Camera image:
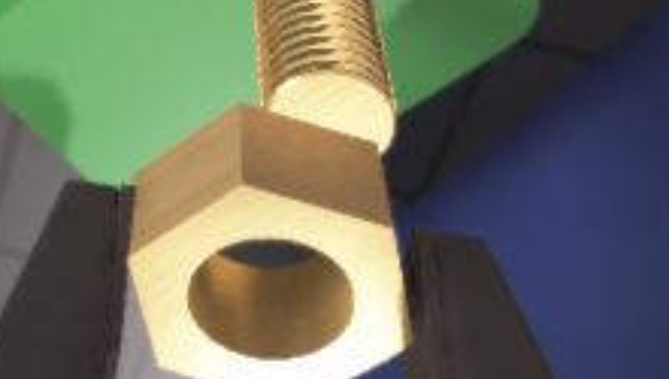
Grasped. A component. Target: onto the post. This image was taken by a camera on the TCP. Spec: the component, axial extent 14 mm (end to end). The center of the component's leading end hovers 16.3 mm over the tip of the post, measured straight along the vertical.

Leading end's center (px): (265, 210)
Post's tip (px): (329, 125)
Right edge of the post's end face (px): (393, 122)
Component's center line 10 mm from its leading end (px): (269, 275)
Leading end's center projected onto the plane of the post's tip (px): (260, 119)
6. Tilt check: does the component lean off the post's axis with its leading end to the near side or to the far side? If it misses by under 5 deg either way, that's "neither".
neither
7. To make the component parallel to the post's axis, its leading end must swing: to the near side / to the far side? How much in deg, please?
0 deg
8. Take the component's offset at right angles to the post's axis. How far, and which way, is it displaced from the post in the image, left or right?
7.9 mm left
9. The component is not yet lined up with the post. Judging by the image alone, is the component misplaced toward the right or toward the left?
Toward the left
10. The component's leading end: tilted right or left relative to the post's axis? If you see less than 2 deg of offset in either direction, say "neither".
neither
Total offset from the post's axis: 8.0 mm
